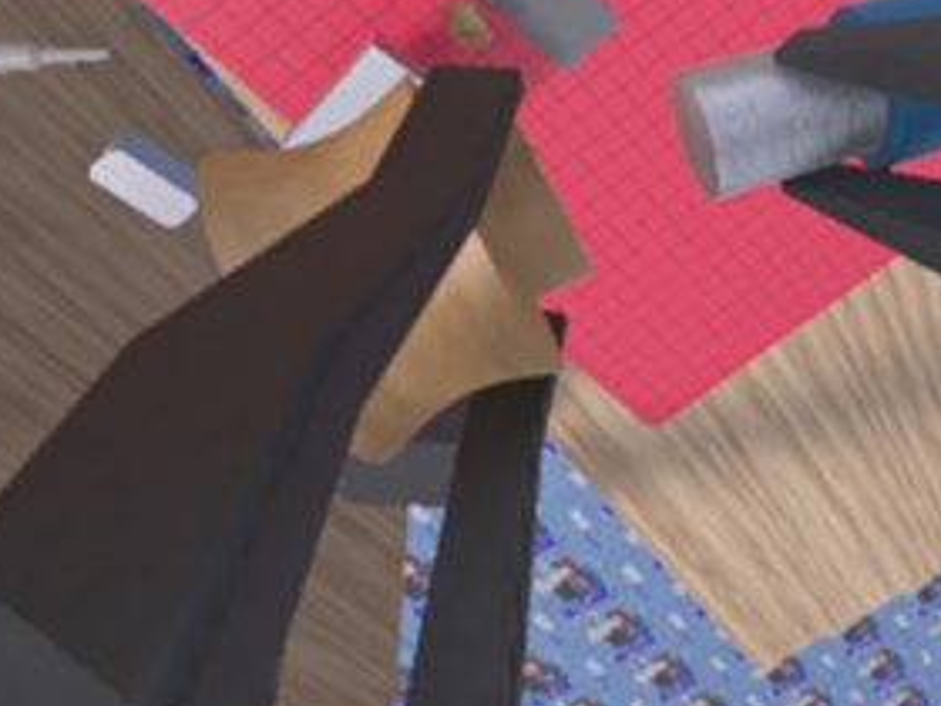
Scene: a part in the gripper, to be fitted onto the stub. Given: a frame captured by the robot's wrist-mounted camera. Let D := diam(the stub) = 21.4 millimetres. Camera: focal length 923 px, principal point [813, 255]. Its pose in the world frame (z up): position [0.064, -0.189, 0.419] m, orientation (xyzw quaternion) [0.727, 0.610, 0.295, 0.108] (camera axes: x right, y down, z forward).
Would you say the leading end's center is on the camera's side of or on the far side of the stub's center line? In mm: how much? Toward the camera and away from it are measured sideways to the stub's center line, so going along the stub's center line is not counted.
Unclear from this view: probably between 5.0 mm to the camera's side and 6.0 mm to the far side. I'd look again from closer, or from another side.
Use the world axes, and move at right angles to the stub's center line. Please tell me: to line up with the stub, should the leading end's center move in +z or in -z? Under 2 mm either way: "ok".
-z
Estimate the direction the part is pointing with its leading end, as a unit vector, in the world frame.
[-0.17, 0.97, -0.14]
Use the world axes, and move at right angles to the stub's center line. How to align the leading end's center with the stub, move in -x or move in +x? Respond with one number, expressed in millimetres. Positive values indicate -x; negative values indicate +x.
1.3
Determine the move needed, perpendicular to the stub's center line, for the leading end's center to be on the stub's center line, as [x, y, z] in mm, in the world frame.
[-1.3, -0.5, -3.7]
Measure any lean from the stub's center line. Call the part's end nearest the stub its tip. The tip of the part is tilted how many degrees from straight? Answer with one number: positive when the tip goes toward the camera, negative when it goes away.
+4°
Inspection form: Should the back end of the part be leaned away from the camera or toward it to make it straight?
The back end should be leaned 4° toward the camera.
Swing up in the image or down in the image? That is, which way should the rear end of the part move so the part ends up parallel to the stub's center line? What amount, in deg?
Up, 9 degrees
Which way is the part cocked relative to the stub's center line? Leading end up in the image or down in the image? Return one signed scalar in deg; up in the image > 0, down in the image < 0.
9
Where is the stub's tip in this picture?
[693, 136]
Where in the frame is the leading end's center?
[556, 194]
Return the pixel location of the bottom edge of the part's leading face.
[595, 271]
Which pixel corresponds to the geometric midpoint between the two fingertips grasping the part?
[508, 213]
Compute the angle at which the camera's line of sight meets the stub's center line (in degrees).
76 degrees
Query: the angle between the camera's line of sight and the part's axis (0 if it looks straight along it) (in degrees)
90 degrees
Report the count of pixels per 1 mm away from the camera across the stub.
1.5
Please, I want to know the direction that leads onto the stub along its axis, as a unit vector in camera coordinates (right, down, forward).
[0.90, -0.30, 0.32]
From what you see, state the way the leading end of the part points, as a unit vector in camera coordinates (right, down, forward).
[0.87, -0.45, 0.22]
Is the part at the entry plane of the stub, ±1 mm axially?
No
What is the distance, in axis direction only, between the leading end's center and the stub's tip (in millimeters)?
23.4 mm
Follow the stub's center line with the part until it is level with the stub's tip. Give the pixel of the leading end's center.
[702, 152]
